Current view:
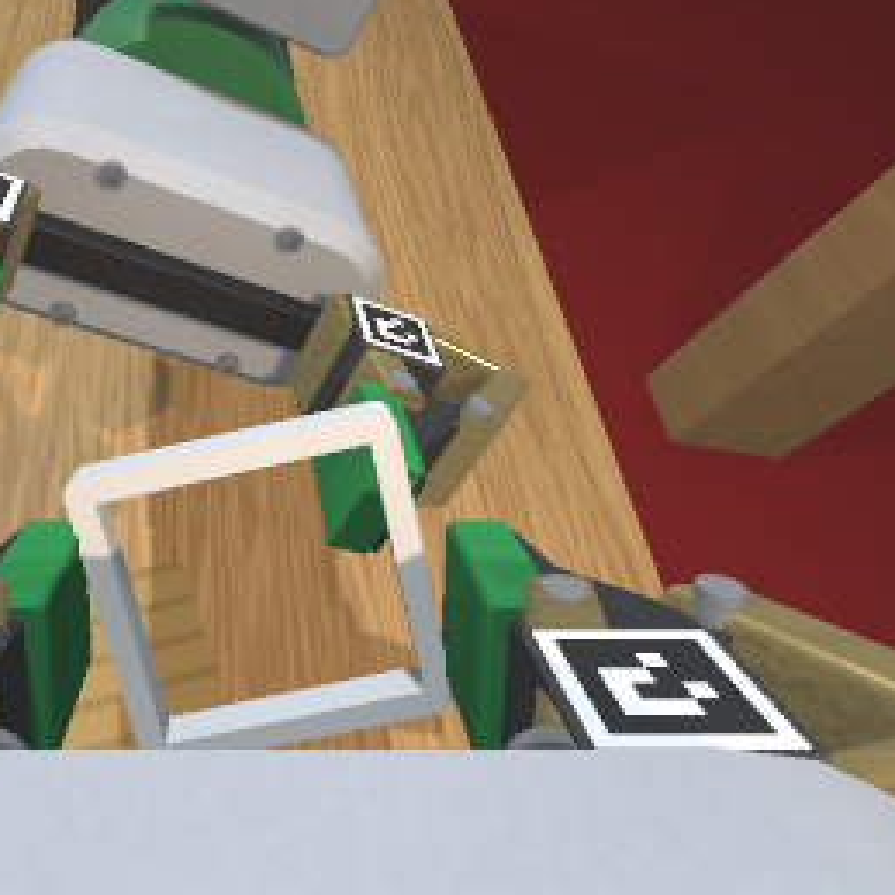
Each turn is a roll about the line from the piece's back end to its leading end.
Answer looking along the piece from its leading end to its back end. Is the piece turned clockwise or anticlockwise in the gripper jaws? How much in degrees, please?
clockwise, 13°
